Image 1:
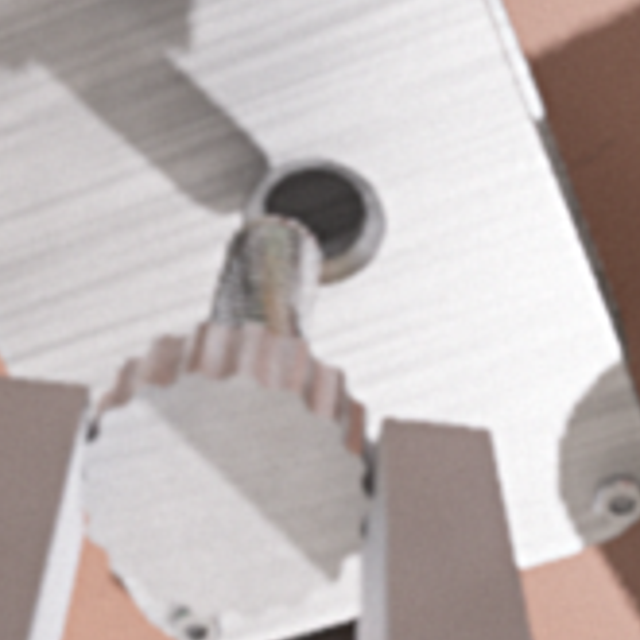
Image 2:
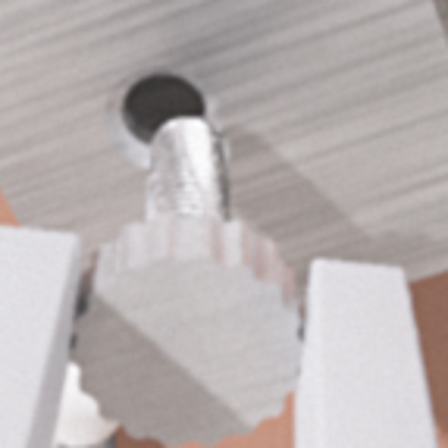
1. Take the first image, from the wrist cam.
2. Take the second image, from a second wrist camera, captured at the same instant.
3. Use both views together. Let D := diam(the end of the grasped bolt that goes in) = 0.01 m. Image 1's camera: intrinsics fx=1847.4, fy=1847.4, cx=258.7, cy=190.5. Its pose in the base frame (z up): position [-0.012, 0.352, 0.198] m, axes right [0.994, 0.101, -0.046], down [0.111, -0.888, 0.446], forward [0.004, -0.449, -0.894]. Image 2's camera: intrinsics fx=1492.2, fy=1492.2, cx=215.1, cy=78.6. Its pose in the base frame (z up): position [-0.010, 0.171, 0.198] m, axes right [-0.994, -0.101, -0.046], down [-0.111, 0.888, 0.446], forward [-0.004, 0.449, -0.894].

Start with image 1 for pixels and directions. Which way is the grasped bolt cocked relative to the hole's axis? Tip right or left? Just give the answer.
right
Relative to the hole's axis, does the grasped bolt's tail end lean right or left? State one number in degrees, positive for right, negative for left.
-3
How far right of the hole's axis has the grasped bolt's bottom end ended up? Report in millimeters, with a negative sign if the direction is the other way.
-4.0
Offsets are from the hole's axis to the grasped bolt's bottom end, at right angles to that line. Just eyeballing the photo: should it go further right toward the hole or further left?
It should go further right.
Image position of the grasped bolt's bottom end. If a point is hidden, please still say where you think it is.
[272, 258]
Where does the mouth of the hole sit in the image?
[313, 224]
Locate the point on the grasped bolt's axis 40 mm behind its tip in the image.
[224, 492]
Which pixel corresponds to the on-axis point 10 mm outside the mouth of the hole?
[311, 270]
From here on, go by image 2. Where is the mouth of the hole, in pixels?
[163, 119]
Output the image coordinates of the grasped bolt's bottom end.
[189, 151]
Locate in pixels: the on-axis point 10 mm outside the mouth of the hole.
[156, 157]
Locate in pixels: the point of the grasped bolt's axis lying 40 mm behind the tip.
[187, 347]
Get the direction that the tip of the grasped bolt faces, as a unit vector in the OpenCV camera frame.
[-0.01, -0.45, 0.89]
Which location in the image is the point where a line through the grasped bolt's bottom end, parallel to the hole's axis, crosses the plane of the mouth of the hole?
[193, 121]
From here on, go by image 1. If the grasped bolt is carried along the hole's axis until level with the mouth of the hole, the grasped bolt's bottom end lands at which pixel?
[275, 221]
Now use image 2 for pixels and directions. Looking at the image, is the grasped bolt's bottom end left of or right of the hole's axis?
right
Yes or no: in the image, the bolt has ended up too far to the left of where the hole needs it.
No
